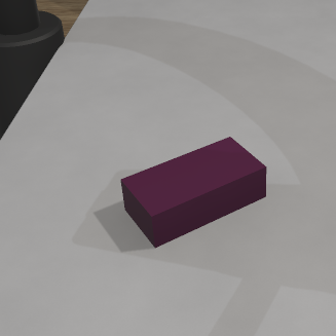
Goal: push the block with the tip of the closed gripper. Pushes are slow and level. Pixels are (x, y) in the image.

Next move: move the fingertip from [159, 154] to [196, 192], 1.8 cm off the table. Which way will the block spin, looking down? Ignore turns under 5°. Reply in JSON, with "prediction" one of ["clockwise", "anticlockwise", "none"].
{"prediction": "anticlockwise"}
